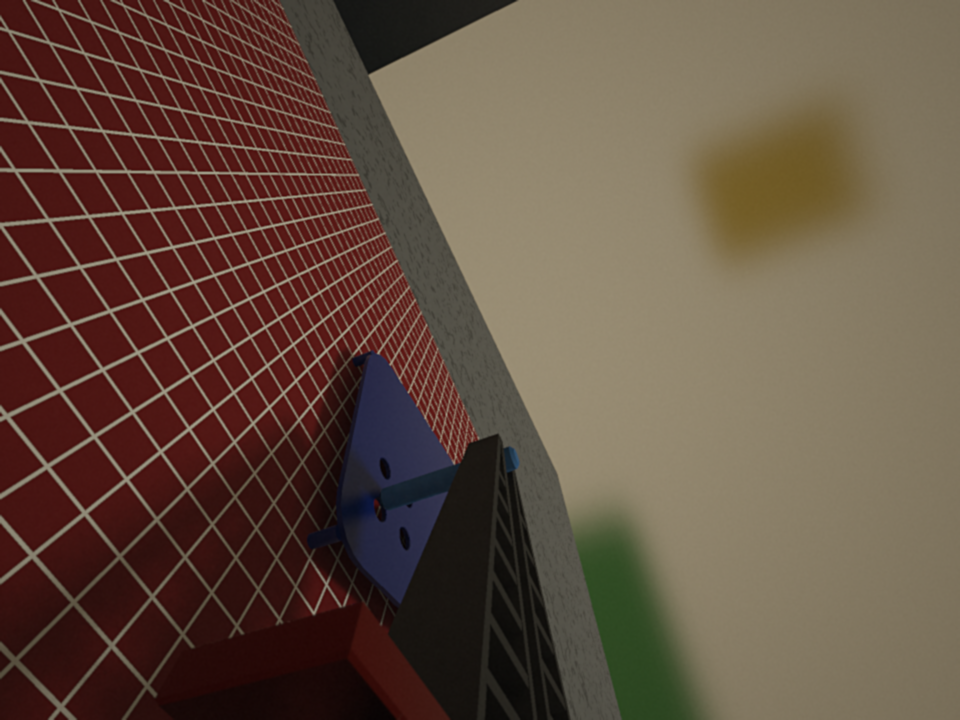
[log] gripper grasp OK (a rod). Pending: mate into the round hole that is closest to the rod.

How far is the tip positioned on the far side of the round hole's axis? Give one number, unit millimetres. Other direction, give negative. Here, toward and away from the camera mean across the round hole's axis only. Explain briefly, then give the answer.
Tip at (383, 500), round hole at (380, 509)
Gap along the axis ≈ 0.2 mm
Pushed straight in, it lands at (382, 500)
Its miss has a component of 4.6 px away from the camera
Scale that way ≈ 1.19 px/mm
Offset = 4.6 / 1.19 = 3.9 mm
So: 3.9
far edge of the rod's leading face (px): (386, 499)
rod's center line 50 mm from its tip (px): (507, 459)
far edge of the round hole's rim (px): (385, 507)
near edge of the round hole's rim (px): (375, 511)
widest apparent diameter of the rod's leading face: 16 px
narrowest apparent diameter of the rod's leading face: 7 px
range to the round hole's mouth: 19.0 cm
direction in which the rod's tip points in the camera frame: [-0.93, 0.34, 0.16]
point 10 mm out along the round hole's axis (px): (404, 501)
